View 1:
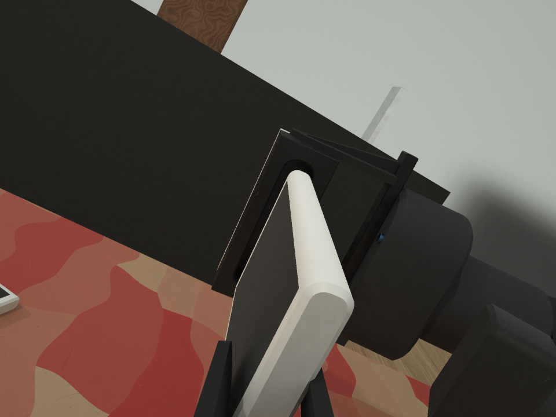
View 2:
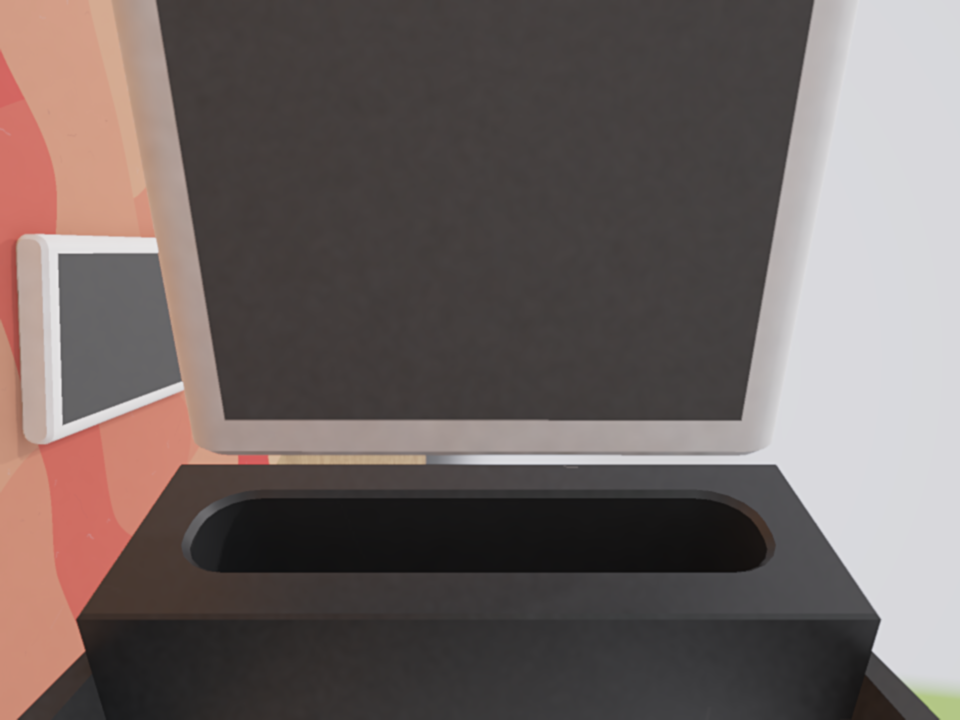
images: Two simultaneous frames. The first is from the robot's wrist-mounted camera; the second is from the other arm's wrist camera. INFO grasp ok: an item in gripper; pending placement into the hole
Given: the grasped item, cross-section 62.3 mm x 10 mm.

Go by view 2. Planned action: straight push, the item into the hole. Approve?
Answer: Yes. It's lined up and straight, so push it straight in.

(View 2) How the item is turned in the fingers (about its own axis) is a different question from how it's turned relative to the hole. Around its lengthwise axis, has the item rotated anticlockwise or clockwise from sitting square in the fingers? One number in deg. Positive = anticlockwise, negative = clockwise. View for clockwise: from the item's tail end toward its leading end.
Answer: -22

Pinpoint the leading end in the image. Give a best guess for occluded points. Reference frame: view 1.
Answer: (271, 236)

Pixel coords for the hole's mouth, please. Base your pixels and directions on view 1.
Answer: (272, 228)

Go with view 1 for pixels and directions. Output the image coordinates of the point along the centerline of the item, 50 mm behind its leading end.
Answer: (270, 293)

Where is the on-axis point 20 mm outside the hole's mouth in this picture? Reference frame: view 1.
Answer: (272, 245)

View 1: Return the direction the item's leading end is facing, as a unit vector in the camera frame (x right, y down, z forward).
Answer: [0.00, -0.29, 0.96]

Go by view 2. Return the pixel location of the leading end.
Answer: (482, 437)

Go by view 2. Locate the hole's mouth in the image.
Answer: (478, 527)

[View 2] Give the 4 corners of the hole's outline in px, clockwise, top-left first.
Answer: (215, 493), (741, 493), (783, 568), (173, 568)

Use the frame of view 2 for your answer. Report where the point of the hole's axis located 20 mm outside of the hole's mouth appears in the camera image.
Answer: (478, 373)

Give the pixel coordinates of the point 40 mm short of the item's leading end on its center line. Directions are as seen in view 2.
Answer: (484, 42)

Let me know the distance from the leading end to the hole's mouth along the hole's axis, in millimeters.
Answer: 12 mm

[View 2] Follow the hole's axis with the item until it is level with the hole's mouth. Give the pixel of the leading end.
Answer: (482, 525)

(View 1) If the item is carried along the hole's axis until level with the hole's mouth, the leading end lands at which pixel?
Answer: (272, 227)
